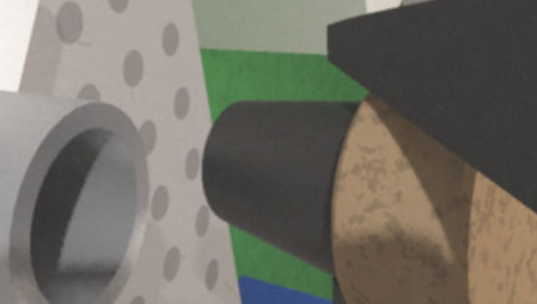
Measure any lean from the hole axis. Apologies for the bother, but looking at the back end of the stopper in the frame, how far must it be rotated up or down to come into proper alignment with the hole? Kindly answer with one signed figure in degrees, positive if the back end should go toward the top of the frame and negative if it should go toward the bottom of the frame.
+4°
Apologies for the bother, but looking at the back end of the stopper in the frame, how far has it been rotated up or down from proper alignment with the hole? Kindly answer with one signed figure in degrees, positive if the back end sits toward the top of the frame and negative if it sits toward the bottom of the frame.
-4°
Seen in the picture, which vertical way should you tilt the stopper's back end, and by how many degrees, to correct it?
Up, 4°
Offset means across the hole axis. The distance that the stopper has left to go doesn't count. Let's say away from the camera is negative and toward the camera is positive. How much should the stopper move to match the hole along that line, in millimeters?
+24 mm
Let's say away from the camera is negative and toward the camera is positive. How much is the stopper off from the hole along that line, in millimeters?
-24 mm
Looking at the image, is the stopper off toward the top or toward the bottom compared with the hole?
It's off toward the top of the image.
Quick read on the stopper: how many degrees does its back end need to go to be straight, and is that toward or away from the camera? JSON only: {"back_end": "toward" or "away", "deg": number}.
{"back_end": "away", "deg": 13}
